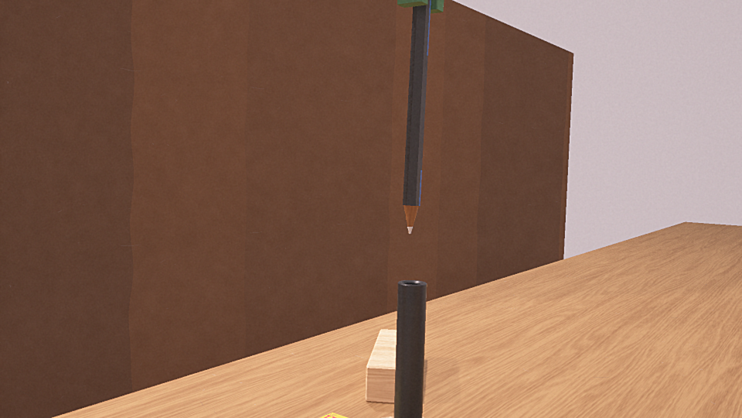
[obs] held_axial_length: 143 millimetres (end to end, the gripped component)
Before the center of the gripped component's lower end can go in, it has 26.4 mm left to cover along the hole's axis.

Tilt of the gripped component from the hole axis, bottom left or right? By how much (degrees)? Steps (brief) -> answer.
Bottom at (409, 233)
50 mm back along its center line: (414, 137)
If it were straight, that would be at (412, 137)
The difference has a component of 2.0 px right
At about 1.93 px/mm, that's 2.0 / 1.93 = 1.0 mm
Its top leans asin(1.0 / 50) = 1° that way, so its bottom points left
Answer: left, 1°

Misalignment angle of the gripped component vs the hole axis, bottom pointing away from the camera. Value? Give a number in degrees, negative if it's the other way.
-2
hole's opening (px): (412, 282)
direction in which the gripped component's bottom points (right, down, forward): [-0.05, 1.00, 0.04]
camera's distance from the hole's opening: 35.7 cm
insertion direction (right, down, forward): [-0.03, 1.00, 0.07]
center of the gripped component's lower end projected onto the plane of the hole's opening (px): (408, 283)
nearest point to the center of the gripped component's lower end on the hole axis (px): (413, 233)
